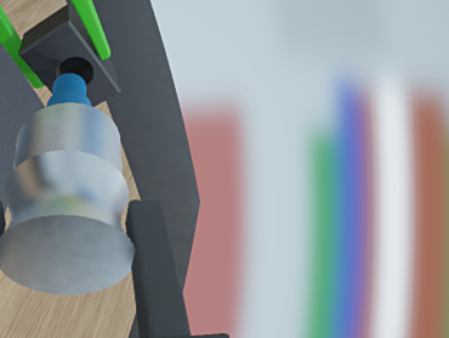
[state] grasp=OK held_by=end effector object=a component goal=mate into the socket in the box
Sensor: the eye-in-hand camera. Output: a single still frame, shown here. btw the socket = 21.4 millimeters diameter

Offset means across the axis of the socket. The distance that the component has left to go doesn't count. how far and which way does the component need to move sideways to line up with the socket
3.7 mm right
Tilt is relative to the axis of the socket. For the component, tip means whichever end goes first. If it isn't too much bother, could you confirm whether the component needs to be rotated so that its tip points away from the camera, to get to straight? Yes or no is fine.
Yes
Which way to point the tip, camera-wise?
Away from the camera.
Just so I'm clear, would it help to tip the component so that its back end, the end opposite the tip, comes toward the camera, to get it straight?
Yes
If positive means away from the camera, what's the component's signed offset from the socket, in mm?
+3.4 mm
